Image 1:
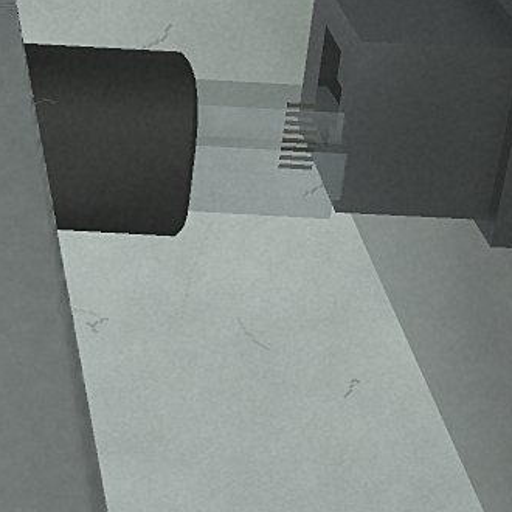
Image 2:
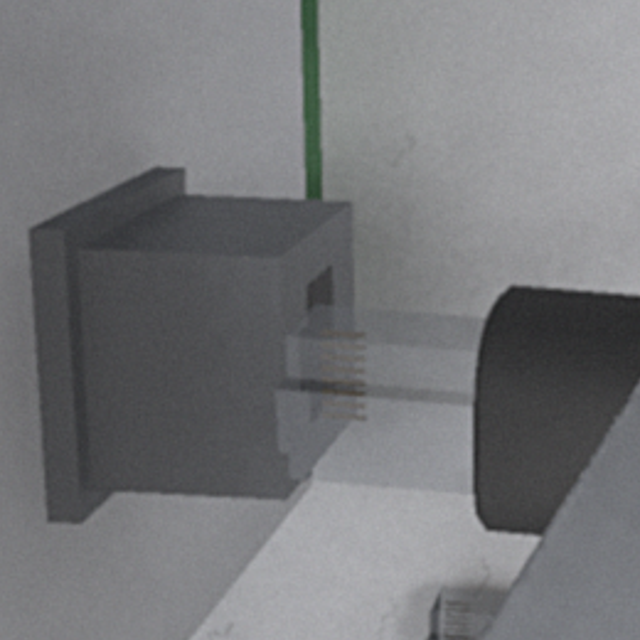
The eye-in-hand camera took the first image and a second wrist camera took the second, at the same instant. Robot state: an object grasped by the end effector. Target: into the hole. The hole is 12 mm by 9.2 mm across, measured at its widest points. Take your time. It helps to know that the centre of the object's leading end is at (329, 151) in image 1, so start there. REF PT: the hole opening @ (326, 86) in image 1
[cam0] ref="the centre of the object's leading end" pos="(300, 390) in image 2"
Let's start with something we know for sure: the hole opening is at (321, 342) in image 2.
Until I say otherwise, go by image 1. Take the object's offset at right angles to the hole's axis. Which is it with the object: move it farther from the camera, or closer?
Move it farther from the camera, 11.5 mm.
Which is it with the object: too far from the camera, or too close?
Too close to the camera, 11.5 mm.
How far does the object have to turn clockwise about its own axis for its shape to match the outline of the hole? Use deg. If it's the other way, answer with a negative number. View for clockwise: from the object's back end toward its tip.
4
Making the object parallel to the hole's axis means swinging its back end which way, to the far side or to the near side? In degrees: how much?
far side, 2°
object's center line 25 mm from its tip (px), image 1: (84, 138)
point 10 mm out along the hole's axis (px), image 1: (236, 82)
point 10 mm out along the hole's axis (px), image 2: (437, 348)
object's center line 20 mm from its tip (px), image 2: (558, 412)
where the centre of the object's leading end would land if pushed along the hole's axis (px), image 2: (266, 388)
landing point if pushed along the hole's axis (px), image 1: (356, 153)
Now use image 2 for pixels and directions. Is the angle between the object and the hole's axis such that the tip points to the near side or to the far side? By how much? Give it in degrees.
far side, 1°
